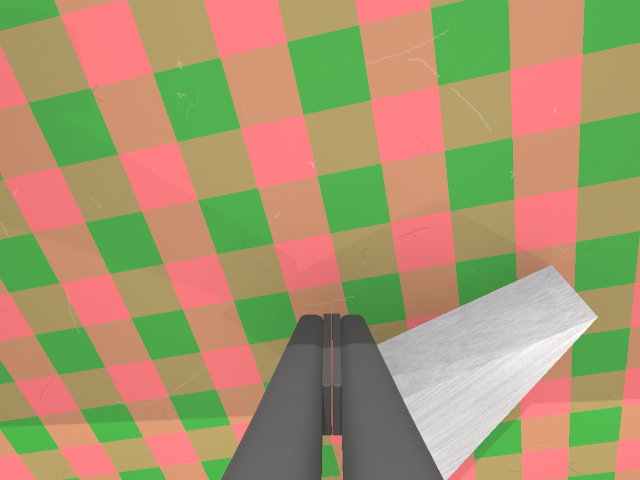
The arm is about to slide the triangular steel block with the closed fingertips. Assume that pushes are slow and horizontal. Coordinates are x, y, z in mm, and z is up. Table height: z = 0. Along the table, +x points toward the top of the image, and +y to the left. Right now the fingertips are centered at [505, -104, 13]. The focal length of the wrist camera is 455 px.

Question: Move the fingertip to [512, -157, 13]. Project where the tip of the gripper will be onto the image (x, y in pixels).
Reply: [517, 318]

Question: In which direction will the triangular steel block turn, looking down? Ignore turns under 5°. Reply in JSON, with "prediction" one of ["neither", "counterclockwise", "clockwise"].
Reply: {"prediction": "clockwise"}

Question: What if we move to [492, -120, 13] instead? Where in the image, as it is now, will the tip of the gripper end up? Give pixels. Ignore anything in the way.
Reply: [383, 369]
